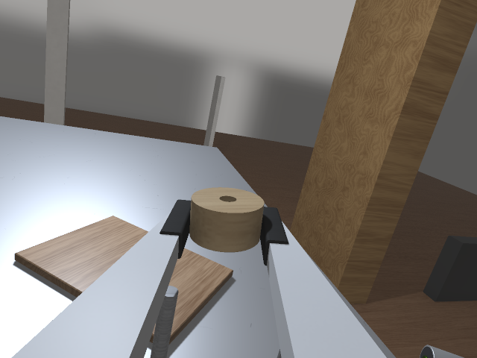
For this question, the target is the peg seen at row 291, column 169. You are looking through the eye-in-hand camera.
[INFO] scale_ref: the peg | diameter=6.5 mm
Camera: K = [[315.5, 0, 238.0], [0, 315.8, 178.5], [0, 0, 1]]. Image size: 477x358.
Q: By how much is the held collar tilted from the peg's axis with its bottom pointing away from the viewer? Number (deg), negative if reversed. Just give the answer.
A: -1.2

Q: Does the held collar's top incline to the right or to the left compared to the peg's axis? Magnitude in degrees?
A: left, 6.7 degrees

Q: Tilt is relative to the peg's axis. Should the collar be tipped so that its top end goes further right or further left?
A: right

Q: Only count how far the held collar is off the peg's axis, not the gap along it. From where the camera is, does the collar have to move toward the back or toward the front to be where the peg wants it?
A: front

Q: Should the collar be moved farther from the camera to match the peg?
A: No

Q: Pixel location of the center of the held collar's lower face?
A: (224, 235)

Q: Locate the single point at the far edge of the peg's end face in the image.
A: (171, 285)

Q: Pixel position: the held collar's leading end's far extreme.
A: (225, 220)

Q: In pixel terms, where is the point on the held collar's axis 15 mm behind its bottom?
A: (227, 202)

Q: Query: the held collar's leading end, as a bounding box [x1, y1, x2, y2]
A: [189, 220, 259, 252]

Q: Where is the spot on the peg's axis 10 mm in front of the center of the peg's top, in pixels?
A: (173, 268)

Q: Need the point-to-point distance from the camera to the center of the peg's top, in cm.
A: 13.0 cm

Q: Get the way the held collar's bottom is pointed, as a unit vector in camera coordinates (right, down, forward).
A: [-0.09, 0.96, 0.28]

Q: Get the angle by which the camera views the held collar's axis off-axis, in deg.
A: 63.6 degrees

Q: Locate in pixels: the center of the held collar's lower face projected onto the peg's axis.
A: (176, 252)

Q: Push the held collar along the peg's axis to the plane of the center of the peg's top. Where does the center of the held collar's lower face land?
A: (217, 268)

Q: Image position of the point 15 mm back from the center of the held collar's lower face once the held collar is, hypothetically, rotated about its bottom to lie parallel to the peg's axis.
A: (231, 203)
